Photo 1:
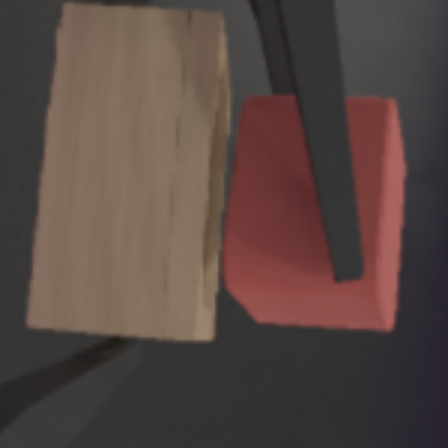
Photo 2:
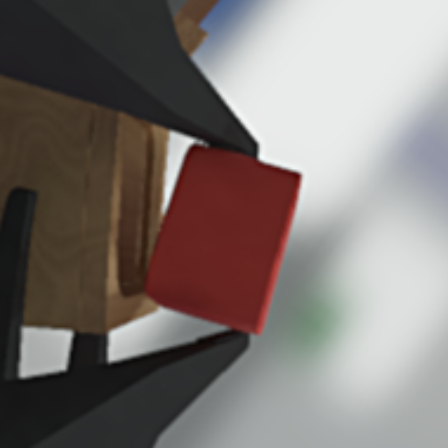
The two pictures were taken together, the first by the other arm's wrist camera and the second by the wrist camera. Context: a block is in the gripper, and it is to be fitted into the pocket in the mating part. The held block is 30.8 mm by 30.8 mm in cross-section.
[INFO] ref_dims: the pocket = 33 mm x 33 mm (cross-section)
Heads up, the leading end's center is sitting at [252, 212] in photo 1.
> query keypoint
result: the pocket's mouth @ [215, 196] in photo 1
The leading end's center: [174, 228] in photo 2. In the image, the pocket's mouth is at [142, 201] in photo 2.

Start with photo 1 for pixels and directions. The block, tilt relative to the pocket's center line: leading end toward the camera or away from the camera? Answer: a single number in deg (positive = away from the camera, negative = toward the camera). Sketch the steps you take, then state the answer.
If it were straight, the block would be seen about 89° from end-on
It's seen about 77° from end-on
Its tail end leans 89 - 77 = 12° toward the camera, so its leading end points away from the camera
Answer: +12

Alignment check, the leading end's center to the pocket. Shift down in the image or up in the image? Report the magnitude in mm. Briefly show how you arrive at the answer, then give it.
Leading end at [252, 212], pocket at [215, 196]
Gap along the axis ≈ 6.3 mm
Pushed straight in, it lands at [212, 210]
Its miss has a component of 13.5 px down in the image
Scale that way ≈ 6.19 px/mm
Offset = 13.5 / 6.19 = 2.2 mm
Answer: up, 2.2 mm

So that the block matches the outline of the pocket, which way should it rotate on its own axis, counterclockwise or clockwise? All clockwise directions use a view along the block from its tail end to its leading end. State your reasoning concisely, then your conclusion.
Across its leading end, its midline runs from [241, 303] to [262, 127]
Matched to the pocket, that would run from [245, 305] to [259, 122]
So it's rolled about 11° clockwise
Answer: counterclockwise

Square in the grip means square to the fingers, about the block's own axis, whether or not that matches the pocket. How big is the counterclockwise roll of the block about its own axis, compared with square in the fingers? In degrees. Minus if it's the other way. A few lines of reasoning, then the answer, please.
Across its leading end, its midline runs from [241, 303] to [262, 127]
Square in the fingers, that would run from [245, 305] to [259, 122]
So it's rolled about 11° clockwise
Answer: -11

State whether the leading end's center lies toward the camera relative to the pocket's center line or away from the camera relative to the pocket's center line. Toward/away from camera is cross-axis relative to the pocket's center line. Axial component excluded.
toward

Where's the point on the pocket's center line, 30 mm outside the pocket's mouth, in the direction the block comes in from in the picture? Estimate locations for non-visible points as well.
[396, 209]

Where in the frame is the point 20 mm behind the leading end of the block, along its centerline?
[377, 218]

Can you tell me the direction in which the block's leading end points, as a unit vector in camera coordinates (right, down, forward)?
[-0.99, -0.04, 0.15]

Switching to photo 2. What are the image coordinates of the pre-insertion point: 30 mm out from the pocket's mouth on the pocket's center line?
[292, 209]

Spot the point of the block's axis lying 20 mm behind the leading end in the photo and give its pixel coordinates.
[269, 255]

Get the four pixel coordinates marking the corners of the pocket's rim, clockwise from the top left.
[130, 102], [164, 131], [154, 281], [117, 289]

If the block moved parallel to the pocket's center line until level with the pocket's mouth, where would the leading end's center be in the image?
[143, 226]
